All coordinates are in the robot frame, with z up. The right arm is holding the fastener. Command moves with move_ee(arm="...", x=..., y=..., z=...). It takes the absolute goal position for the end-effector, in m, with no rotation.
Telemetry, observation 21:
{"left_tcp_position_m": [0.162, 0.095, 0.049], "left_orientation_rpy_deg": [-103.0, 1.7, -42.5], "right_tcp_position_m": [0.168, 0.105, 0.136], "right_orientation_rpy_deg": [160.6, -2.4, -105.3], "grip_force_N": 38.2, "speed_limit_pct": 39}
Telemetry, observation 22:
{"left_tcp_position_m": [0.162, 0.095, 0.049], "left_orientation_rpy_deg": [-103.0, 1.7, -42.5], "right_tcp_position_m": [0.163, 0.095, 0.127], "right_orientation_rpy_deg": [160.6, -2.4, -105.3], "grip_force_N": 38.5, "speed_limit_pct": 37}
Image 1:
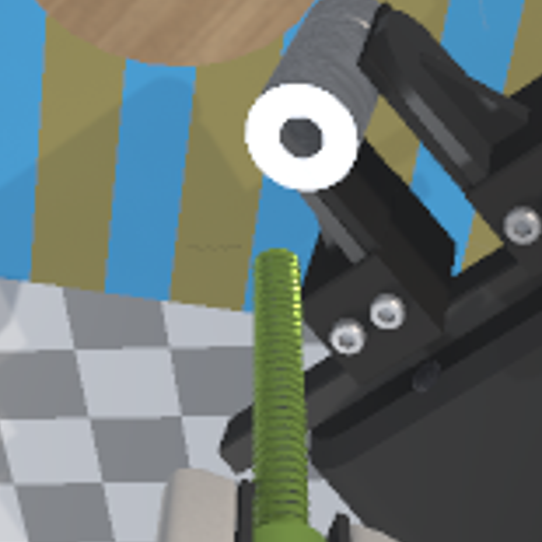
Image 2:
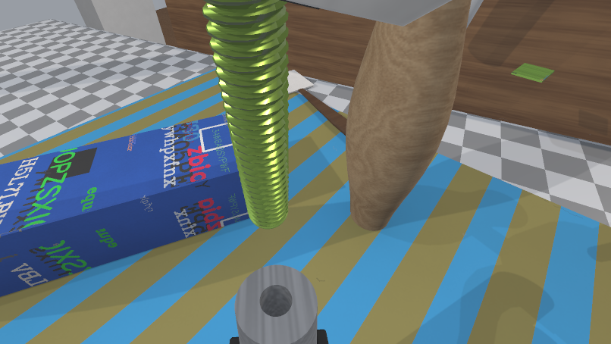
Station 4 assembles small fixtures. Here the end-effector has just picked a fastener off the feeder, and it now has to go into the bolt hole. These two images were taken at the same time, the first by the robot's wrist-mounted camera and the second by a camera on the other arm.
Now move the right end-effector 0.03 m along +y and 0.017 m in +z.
move_ee(arm="right", x=0.163, y=0.125, z=0.144)
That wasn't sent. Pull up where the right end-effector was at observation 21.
[0.168, 0.105, 0.136]
